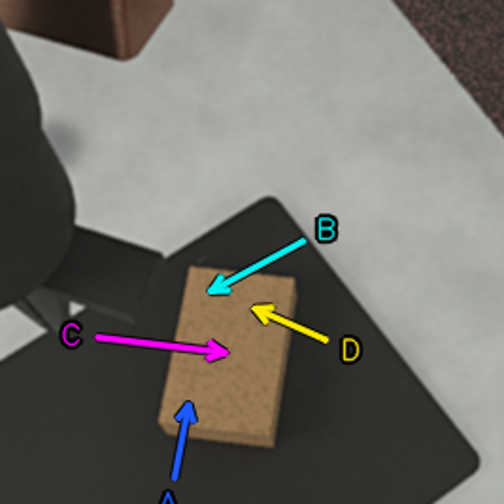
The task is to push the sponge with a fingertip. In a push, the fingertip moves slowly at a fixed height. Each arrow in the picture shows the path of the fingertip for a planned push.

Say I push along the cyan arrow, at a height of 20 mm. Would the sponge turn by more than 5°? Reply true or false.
true
